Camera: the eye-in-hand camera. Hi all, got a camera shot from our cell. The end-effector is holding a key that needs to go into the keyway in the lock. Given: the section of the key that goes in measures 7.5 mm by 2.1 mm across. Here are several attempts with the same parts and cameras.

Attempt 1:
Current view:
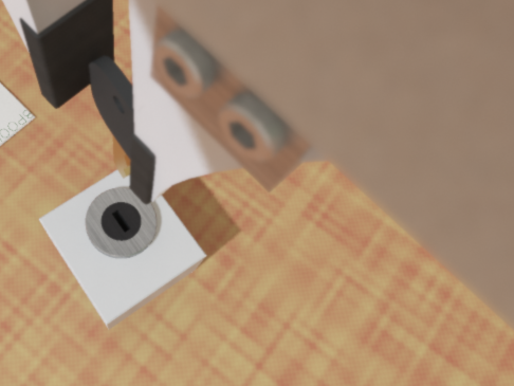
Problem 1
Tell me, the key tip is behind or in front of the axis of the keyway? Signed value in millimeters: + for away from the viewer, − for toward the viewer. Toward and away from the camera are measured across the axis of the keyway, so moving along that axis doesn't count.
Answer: 5.0

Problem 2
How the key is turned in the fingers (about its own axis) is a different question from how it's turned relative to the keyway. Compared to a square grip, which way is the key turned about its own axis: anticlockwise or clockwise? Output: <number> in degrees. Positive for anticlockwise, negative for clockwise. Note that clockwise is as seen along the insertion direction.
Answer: -9

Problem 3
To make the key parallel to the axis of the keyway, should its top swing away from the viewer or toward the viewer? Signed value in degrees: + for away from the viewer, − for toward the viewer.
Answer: 0

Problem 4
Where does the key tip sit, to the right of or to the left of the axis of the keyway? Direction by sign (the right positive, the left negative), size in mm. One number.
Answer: 0.8
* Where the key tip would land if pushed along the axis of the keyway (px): (123,206)

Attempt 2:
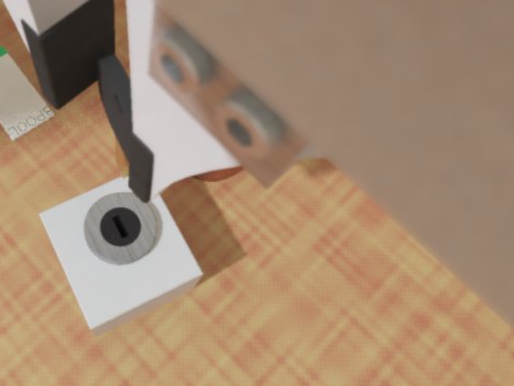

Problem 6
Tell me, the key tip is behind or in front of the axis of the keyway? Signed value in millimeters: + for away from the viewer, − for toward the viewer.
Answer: 6.4

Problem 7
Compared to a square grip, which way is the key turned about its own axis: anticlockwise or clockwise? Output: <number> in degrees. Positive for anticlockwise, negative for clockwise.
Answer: -18

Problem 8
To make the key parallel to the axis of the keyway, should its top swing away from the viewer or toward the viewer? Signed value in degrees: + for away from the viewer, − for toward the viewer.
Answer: 2

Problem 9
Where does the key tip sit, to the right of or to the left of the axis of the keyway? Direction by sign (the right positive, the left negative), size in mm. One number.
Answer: 1.8
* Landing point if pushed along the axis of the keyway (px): (125,207)

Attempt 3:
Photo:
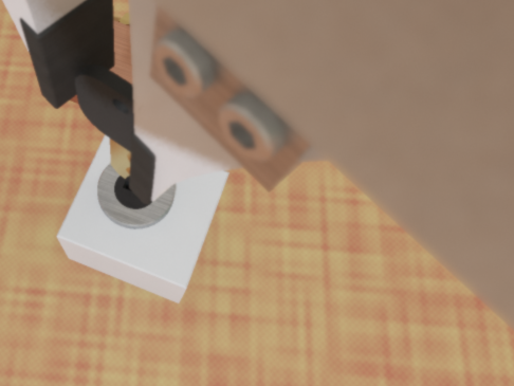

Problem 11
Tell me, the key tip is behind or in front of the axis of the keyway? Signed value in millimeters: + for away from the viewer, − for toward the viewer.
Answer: -1.8

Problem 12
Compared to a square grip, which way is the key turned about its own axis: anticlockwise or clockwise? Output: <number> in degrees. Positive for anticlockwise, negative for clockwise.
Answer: 12

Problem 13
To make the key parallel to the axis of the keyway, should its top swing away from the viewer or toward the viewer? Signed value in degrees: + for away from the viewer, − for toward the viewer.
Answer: 2

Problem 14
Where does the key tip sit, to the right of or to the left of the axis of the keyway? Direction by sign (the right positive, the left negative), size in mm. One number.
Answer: -3.3
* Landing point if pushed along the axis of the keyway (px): (125,194)
